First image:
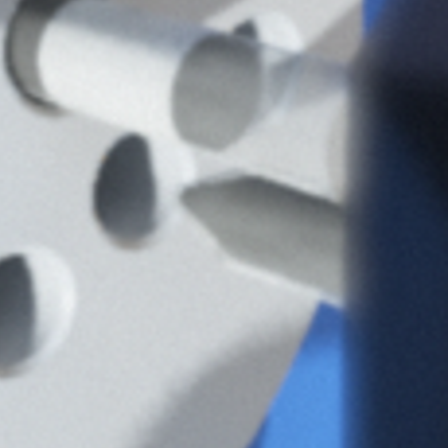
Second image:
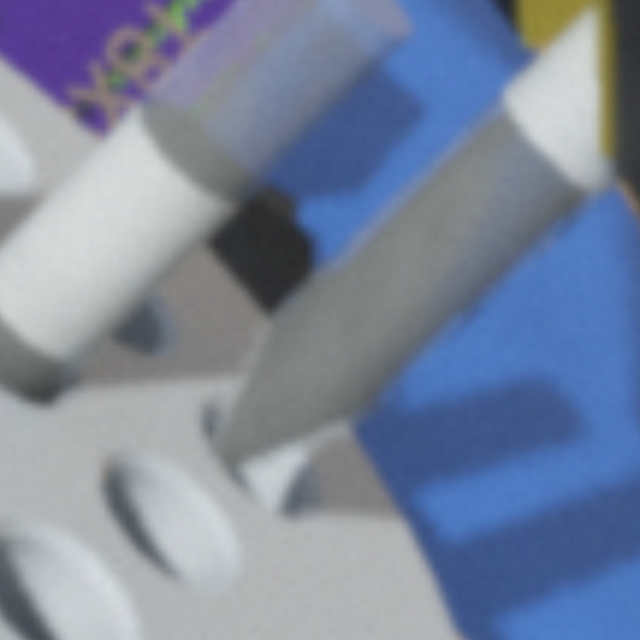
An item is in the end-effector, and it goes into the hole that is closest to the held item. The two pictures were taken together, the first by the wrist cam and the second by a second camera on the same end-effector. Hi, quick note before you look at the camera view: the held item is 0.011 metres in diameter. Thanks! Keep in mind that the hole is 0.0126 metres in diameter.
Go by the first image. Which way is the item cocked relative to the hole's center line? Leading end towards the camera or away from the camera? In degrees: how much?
1 degree towards
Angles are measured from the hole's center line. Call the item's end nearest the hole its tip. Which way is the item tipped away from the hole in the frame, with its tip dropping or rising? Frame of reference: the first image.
dropping
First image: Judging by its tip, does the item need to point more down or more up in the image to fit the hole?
up
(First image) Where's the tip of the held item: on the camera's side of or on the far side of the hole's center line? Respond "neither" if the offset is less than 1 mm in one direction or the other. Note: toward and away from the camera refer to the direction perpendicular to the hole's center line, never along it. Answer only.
neither
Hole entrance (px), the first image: (144, 187)
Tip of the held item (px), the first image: (182, 195)
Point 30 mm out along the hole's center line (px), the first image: (344, 264)
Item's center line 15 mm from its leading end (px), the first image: (285, 228)
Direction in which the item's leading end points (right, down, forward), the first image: [-0.76, -0.26, 0.60]
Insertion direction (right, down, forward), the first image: [-0.73, -0.30, 0.62]
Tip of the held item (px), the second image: (219, 461)
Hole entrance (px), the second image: (171, 519)
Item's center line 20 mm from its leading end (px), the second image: (393, 296)
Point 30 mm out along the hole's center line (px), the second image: (426, 274)
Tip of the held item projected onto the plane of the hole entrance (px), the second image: (168, 511)
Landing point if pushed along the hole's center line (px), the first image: (143, 181)
